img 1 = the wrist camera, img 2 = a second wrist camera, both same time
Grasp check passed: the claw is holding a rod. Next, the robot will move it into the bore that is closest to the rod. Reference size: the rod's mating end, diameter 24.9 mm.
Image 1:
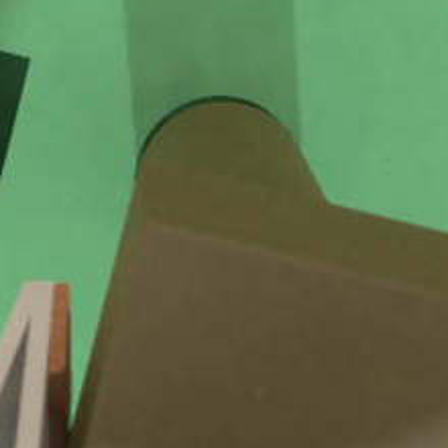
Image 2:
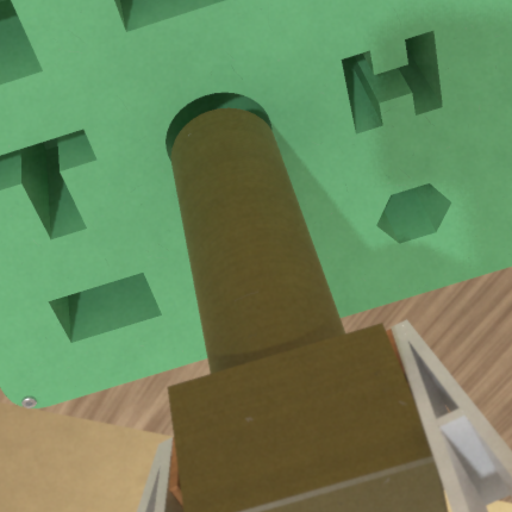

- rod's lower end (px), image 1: (222, 185)
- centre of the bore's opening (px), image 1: (219, 180)
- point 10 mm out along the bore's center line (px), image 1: (224, 188)
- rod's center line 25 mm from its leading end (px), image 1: (232, 224)
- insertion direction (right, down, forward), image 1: [-0.02, -0.05, 1.00]
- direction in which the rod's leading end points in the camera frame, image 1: [0.00, -0.14, 0.99]
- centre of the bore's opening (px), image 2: (219, 138)
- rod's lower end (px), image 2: (224, 155)
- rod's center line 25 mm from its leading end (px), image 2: (240, 216)
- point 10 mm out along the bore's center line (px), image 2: (226, 163)
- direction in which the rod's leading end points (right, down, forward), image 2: [-0.14, -0.60, 0.79]
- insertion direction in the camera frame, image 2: [-0.16, -0.66, 0.74]
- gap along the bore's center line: 6.8 mm
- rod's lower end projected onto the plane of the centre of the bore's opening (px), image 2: (219, 139)
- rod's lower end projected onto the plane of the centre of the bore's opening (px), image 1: (219, 179)

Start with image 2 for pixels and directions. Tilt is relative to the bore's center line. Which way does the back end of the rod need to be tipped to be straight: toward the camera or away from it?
The back end needs to be tipped away from the camera.

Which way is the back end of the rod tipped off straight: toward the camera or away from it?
The back end is tipped toward the camera.

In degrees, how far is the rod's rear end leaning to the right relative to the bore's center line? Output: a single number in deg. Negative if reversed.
0

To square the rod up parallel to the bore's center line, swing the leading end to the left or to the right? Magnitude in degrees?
0 degrees

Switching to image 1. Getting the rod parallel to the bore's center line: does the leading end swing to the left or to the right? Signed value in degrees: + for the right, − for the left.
-1
